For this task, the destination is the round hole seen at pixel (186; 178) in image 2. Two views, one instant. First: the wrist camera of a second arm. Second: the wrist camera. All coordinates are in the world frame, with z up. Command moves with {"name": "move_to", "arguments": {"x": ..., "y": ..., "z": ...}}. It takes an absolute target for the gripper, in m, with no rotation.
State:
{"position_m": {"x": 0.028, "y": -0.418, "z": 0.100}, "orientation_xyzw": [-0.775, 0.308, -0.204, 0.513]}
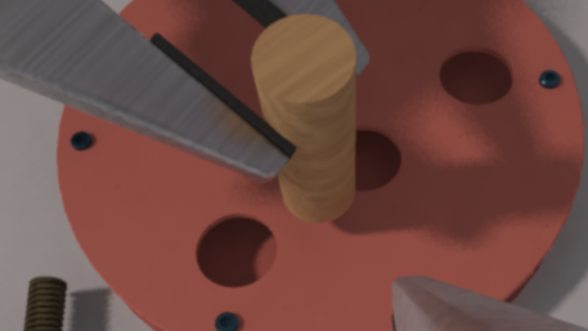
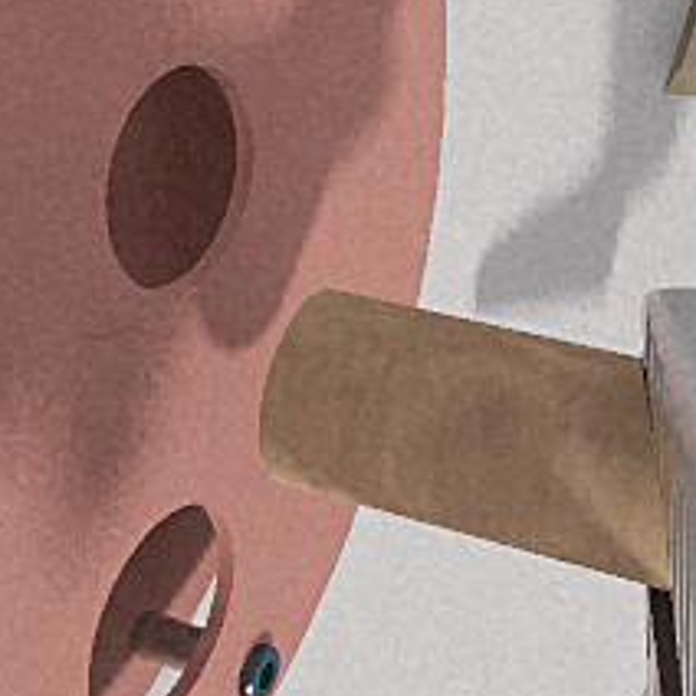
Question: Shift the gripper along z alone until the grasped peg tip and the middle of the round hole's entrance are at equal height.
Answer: {"name": "move_to", "arguments": {"x": 0.028, "y": -0.418, "z": 0.089}}
